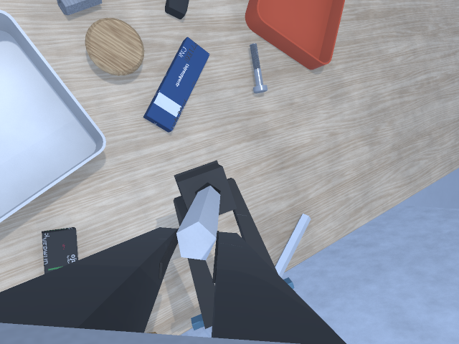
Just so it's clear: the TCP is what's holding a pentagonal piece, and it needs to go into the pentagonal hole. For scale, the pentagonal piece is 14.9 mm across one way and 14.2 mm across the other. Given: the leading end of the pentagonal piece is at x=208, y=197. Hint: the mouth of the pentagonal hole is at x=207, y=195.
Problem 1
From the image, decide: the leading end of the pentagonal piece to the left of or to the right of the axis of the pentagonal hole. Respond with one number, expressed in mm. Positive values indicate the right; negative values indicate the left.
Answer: 0.3
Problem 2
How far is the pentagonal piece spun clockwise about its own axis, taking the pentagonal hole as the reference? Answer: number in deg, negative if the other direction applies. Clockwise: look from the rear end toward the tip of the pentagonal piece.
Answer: 8
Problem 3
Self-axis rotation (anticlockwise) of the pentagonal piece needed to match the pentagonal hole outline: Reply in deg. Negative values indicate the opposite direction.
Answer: 8
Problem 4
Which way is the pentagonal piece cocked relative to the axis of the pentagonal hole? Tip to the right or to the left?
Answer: Right
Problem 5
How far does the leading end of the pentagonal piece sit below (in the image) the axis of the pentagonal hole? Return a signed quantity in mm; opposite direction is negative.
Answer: 0.5
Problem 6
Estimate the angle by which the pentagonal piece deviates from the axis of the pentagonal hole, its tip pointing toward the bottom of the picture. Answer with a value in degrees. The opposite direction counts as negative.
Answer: 1
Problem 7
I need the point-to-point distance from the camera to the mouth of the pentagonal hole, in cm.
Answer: 22.2 cm
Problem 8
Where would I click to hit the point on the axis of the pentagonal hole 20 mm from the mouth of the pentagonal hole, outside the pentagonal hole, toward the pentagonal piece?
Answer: x=211, y=201
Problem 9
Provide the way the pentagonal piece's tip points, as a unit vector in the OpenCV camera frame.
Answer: [-0.01, -0.09, 1.00]
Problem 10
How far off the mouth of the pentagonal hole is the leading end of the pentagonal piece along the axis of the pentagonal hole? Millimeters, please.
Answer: Unclear when looking along the axis: probably 0 to 19 mm. A side view would settle it.
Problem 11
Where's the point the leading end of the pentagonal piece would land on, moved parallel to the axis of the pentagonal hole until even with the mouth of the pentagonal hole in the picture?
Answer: x=208, y=196
